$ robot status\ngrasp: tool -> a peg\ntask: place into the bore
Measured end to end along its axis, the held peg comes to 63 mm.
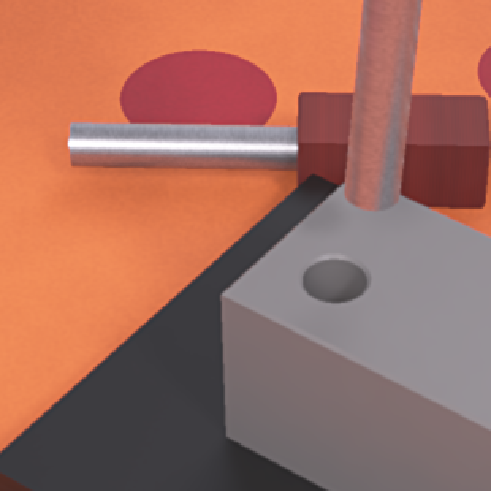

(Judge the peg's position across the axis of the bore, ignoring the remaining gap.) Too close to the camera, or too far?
Too far.
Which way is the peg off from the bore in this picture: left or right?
right
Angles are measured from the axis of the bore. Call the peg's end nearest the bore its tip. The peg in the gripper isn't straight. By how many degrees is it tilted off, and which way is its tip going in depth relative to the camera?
4°, tip toward the camera
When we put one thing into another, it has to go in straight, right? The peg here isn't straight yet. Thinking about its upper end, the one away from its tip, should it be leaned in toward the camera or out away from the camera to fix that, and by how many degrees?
In toward the camera, 4 degrees.
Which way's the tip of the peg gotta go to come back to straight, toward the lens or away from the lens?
Away
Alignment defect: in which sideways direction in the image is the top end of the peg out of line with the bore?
Right
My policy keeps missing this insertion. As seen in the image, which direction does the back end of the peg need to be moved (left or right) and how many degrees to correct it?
Left, 3 degrees
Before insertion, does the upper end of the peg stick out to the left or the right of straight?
right
